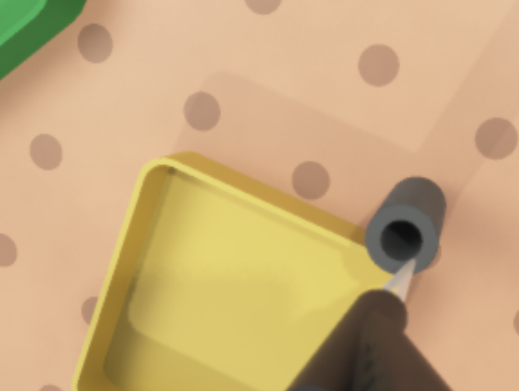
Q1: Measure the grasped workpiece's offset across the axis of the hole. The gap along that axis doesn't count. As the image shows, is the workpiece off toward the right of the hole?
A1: Yes

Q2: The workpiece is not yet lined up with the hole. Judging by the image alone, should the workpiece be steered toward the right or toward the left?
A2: Toward the left

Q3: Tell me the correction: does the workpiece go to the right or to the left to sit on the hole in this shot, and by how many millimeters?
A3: To the left, 5.4 millimeters

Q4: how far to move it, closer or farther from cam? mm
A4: closer, 2.0 mm

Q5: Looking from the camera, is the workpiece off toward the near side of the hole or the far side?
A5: Far side

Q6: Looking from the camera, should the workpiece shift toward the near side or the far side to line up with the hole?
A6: Near side

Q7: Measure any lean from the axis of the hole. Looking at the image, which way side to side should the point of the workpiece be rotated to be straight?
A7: Left
